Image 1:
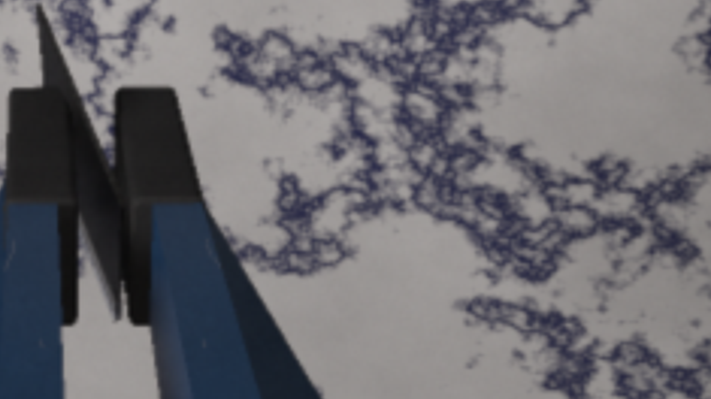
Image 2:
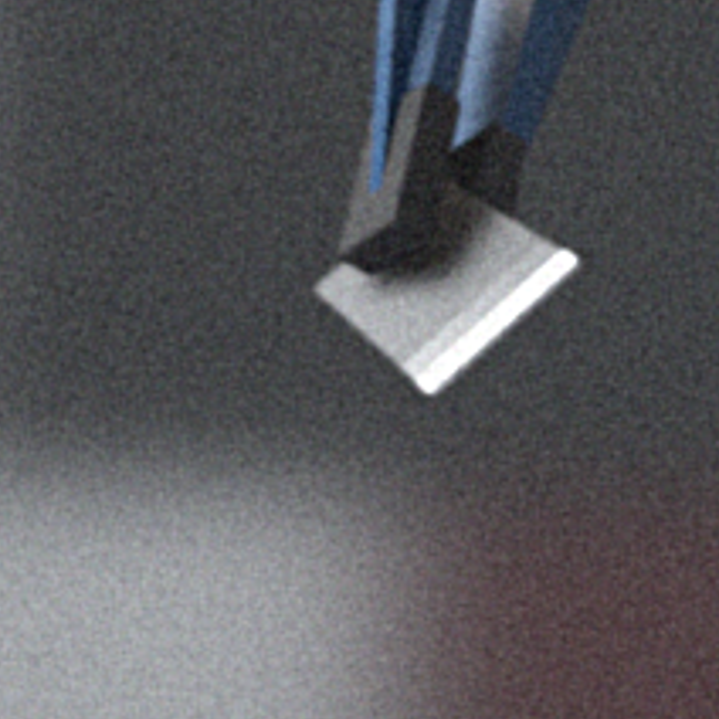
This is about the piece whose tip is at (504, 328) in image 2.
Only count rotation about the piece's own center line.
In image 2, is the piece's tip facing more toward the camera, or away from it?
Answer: Toward
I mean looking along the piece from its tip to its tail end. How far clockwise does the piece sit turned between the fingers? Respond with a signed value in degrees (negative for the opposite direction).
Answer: 20
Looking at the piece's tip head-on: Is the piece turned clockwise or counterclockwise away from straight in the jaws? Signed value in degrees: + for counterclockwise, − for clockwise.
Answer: -20
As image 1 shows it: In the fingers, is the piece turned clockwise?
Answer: No
